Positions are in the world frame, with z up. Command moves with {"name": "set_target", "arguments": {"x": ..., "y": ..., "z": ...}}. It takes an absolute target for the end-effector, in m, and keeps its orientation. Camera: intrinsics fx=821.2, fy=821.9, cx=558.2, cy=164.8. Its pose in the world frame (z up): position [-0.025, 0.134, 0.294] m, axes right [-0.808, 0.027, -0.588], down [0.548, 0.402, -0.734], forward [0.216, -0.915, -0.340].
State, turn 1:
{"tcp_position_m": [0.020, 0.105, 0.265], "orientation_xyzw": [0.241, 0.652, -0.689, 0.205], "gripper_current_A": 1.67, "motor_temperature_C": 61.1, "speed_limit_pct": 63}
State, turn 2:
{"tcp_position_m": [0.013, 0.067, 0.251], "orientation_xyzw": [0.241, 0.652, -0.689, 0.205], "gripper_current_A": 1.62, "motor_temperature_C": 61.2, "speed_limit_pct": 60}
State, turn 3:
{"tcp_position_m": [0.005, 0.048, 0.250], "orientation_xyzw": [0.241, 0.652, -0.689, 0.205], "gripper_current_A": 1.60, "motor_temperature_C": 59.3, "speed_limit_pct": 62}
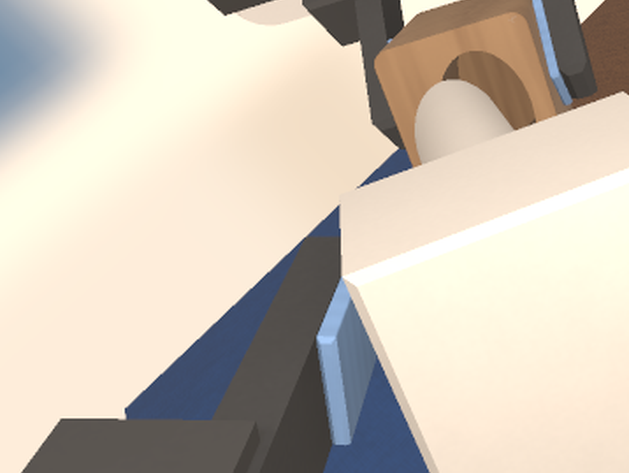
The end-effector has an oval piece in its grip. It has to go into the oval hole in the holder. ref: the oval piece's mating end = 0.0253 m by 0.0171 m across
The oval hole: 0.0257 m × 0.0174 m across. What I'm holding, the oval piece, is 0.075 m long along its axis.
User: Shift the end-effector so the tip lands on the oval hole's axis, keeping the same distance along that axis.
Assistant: {"name": "set_target", "arguments": {"x": 0.000, "y": 0.048, "z": 0.251}}
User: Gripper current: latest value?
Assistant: 1.60 A
